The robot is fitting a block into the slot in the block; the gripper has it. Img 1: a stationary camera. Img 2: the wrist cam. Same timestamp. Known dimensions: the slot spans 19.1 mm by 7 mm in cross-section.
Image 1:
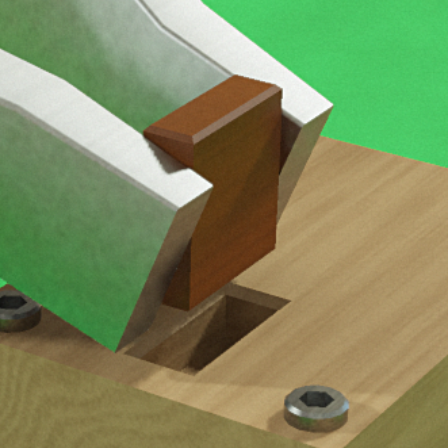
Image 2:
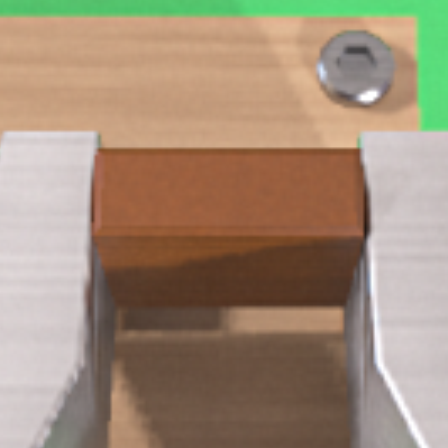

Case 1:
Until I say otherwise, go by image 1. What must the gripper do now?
It's lined up and straight, so push it straight in.
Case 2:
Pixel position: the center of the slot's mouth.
(209, 326)
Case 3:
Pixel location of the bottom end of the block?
(209, 276)
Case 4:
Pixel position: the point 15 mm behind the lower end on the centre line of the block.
(212, 151)
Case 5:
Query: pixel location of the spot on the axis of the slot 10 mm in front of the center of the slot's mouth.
(211, 246)
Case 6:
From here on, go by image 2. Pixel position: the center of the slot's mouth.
(232, 289)
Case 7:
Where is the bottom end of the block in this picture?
(230, 272)
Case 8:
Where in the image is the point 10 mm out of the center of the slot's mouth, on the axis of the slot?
(233, 255)
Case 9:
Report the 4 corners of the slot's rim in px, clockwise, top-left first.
(121, 249), (344, 249), (346, 329), (119, 329)
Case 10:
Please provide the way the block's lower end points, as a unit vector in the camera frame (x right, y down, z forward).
[0.01, 0.27, 0.96]
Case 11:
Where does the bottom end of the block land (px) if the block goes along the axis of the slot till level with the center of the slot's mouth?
(230, 292)
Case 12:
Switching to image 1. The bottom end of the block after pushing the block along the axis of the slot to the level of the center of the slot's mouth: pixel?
(207, 325)
